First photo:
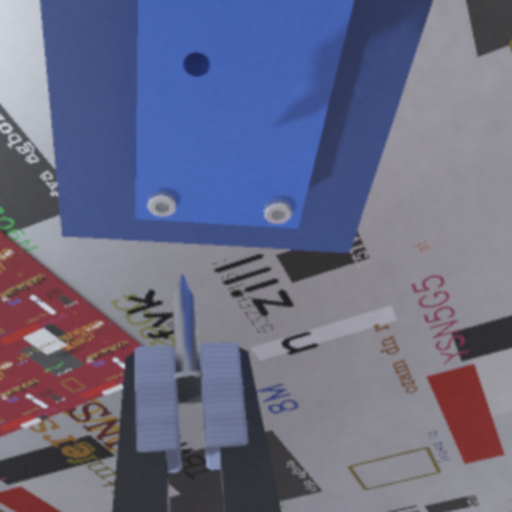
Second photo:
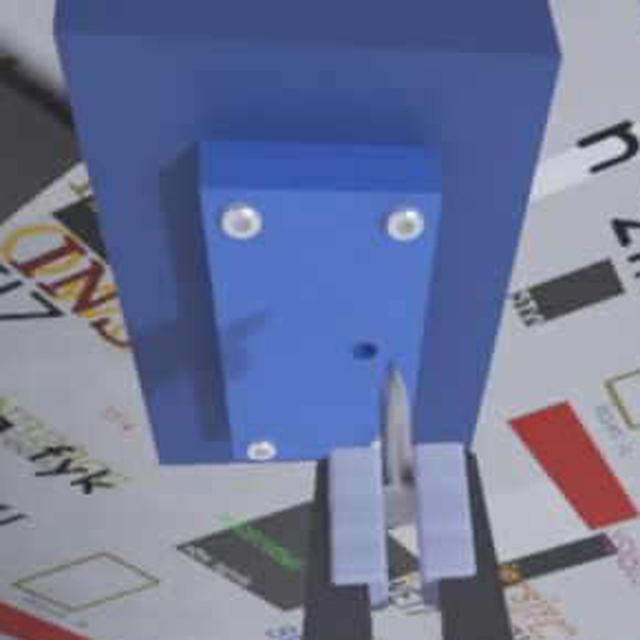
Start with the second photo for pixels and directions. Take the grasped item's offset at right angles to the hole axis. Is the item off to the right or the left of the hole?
It's off to the right.
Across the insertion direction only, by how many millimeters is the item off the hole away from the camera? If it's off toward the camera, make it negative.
-28.5 mm
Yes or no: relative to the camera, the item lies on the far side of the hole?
No
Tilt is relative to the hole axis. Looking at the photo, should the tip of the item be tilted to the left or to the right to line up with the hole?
To the left.
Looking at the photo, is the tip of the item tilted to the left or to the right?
To the right.
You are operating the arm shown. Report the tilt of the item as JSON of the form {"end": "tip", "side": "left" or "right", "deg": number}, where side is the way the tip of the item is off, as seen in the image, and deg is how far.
{"end": "tip", "side": "right", "deg": 2}
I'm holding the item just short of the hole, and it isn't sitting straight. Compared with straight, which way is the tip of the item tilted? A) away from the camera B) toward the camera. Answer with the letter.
A
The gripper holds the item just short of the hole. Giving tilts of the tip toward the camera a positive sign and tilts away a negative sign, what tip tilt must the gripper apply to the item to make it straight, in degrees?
+2°
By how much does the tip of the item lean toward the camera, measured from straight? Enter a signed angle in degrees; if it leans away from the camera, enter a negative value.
-2°
